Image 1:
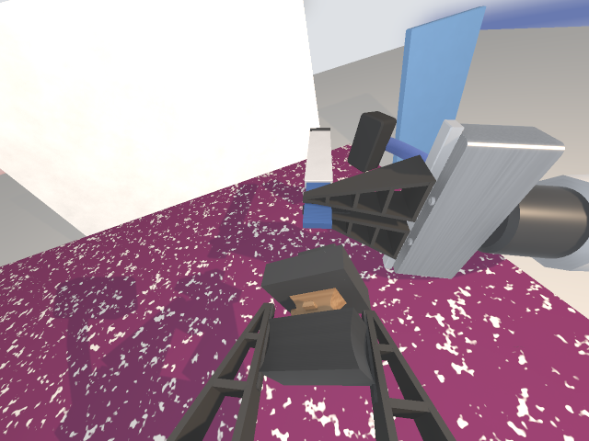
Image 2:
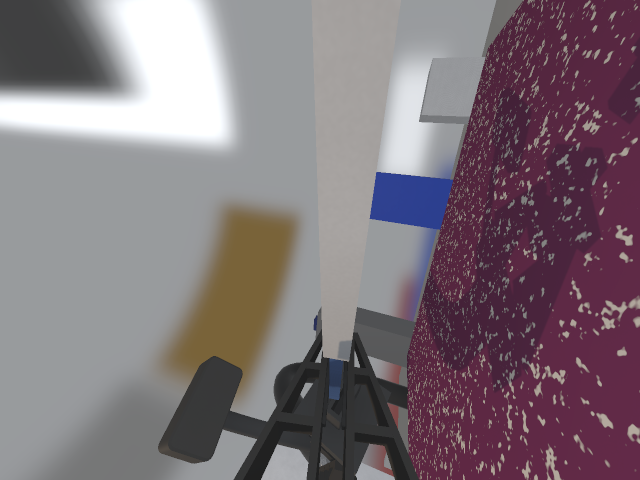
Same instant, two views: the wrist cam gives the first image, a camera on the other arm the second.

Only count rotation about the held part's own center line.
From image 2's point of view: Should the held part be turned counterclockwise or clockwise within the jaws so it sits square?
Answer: Counterclockwise
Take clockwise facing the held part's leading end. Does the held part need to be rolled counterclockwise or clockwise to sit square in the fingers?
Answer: Counterclockwise
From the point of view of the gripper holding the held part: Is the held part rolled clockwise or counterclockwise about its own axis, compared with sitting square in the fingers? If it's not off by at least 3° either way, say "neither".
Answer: Counterclockwise
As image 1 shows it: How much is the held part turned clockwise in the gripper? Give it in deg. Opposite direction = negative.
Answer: -25
